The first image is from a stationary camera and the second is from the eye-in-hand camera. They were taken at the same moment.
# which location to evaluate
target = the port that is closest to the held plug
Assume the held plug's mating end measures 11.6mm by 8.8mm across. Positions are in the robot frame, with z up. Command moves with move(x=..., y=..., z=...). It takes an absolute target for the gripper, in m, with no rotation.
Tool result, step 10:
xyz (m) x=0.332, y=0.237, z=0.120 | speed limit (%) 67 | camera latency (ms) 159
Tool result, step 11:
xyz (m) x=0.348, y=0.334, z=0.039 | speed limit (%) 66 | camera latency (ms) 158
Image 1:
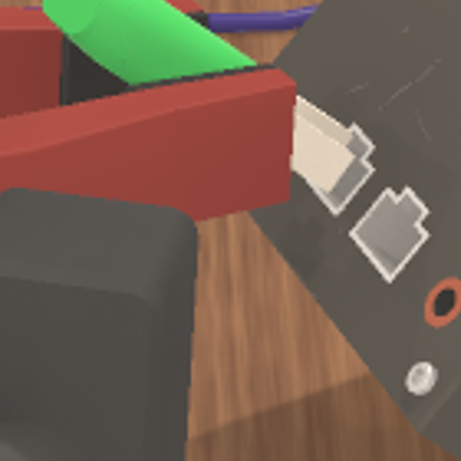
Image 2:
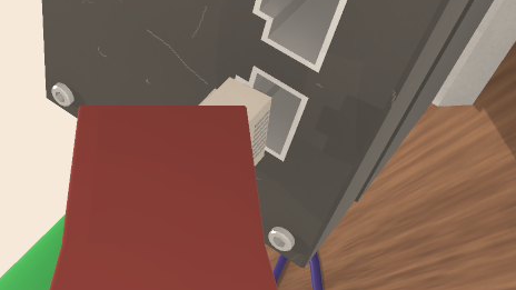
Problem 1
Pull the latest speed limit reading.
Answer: 66%
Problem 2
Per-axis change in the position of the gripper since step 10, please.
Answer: x=0.016, y=0.097, z=-0.081
